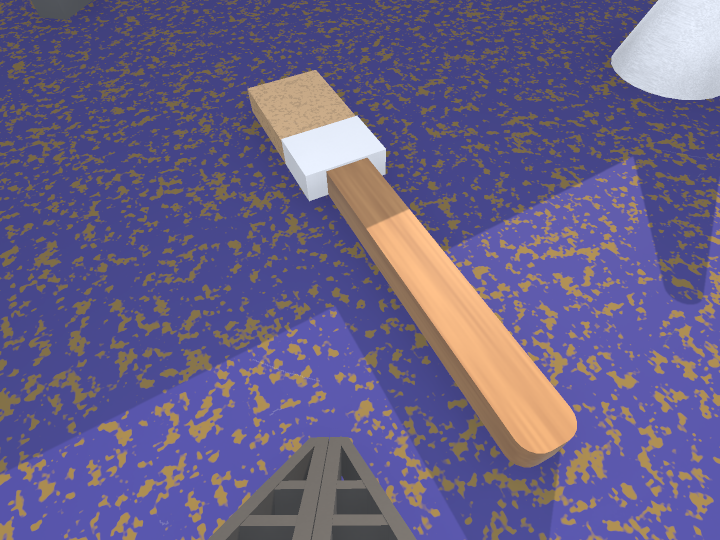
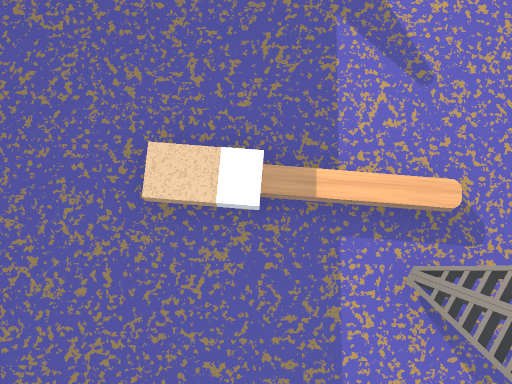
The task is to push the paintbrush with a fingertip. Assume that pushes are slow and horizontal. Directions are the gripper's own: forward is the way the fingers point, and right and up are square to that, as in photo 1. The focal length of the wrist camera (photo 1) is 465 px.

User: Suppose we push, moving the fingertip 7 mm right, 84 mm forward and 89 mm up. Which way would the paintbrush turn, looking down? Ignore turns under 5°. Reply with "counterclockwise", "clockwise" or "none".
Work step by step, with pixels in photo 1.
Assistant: The push goes from (329, 451) to (357, 152).
In photo 1, it goes mostly up.
The center of mass is at (358, 191).
The push's line passes through the center of mass.
Pushing up, through the center of mass, slides it with almost no turn.
Answer: none

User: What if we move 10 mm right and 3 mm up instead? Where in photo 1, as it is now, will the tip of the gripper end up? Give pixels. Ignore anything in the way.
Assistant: (368, 439)

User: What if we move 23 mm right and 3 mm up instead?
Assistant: (417, 439)

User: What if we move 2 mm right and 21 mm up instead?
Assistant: (337, 371)
